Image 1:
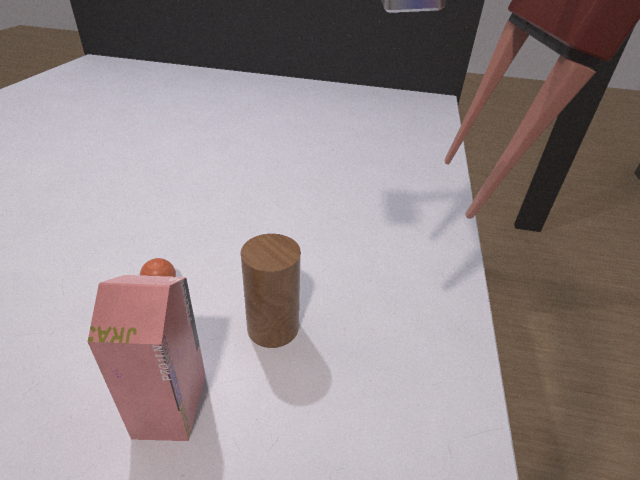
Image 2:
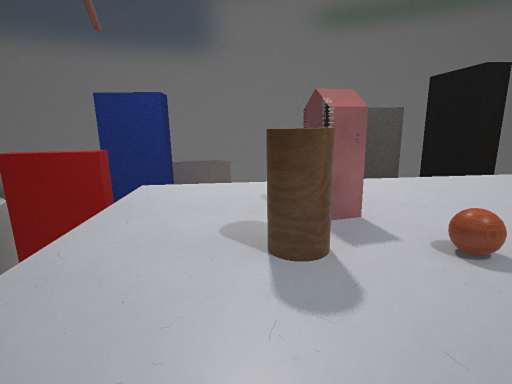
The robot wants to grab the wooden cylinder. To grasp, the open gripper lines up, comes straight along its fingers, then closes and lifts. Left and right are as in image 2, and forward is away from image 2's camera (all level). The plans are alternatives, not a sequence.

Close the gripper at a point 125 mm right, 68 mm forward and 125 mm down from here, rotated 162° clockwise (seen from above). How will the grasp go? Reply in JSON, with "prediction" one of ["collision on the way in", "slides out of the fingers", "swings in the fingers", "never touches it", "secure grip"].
{"prediction": "collision on the way in"}

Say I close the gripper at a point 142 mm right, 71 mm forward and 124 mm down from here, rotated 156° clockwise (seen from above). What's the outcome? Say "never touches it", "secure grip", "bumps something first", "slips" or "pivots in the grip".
bumps something first

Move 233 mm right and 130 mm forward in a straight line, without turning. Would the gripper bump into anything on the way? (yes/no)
no

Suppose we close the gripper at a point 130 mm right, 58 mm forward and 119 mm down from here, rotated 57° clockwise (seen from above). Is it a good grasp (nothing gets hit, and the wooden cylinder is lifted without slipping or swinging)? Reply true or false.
false

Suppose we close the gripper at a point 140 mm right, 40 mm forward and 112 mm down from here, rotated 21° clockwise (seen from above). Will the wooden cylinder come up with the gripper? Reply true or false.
true

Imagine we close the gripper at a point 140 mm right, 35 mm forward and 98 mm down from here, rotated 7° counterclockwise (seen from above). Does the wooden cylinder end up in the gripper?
Yes.

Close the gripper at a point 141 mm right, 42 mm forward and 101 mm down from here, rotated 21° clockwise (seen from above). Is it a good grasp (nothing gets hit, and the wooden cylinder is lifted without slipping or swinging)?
Yes

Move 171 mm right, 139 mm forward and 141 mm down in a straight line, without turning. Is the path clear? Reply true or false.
false

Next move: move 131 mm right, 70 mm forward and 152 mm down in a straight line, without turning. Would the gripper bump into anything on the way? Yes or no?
Yes
